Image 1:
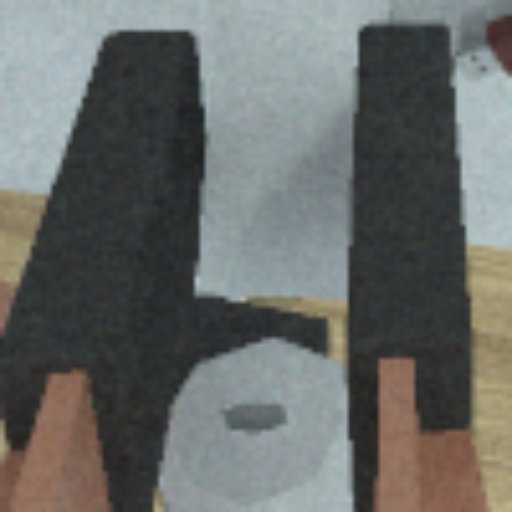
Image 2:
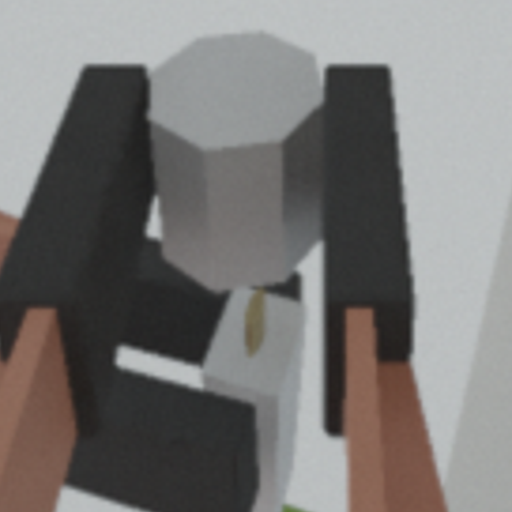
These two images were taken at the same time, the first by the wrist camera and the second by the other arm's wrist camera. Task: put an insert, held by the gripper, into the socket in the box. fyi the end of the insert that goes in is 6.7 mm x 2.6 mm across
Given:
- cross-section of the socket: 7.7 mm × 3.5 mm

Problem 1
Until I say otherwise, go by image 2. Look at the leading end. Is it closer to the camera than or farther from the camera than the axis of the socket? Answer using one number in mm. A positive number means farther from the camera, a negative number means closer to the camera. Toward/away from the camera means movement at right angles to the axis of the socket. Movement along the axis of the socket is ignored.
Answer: +3.4
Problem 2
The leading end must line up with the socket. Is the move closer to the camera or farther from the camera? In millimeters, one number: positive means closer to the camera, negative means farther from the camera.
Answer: +3.4
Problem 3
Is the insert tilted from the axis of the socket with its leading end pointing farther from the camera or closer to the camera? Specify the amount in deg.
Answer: closer, 6 degrees
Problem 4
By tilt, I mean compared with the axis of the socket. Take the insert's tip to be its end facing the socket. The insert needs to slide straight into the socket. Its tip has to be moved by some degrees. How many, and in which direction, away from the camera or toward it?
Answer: 6 degrees, away from the camera.
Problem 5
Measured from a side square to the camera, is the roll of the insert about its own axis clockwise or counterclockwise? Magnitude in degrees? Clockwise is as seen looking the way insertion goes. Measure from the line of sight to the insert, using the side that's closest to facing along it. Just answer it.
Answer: counterclockwise, 21 degrees
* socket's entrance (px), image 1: (254, 416)
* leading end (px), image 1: (275, 297)
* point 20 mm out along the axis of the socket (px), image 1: (242, 291)
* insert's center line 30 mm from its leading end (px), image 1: (286, 92)
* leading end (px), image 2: (255, 305)
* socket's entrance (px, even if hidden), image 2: (244, 234)
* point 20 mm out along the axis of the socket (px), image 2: (249, 328)
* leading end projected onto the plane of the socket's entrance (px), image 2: (251, 215)
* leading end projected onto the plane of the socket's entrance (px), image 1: (284, 417)
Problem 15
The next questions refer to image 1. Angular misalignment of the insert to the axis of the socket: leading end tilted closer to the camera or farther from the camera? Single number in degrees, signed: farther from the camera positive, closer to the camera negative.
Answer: +4
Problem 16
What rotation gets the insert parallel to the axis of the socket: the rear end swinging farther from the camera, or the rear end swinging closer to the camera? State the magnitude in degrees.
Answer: farther, 4 degrees
